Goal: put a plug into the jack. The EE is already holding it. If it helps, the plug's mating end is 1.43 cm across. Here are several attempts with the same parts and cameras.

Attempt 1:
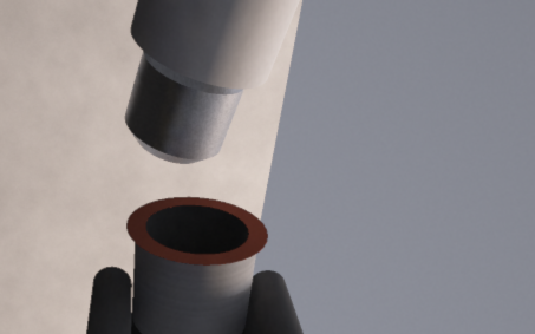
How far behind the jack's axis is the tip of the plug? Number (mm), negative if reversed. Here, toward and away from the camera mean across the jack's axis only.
8.4
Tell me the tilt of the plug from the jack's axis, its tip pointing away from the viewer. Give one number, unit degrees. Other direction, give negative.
6

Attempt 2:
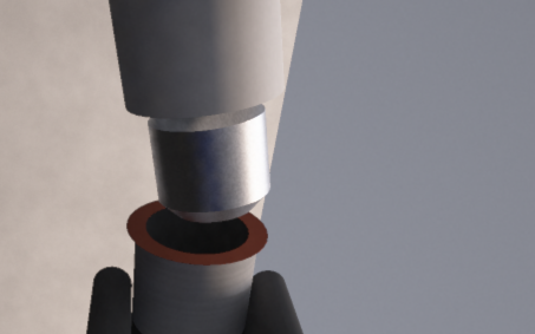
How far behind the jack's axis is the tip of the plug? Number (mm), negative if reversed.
-6.5
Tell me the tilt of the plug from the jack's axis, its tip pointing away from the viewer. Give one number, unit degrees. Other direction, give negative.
-5

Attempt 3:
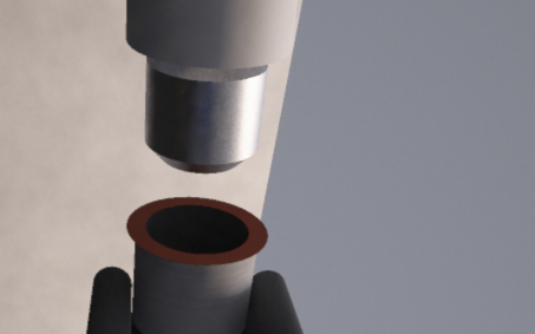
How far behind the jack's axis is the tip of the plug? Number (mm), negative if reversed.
-4.2
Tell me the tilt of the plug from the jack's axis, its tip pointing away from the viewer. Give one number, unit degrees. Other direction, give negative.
1
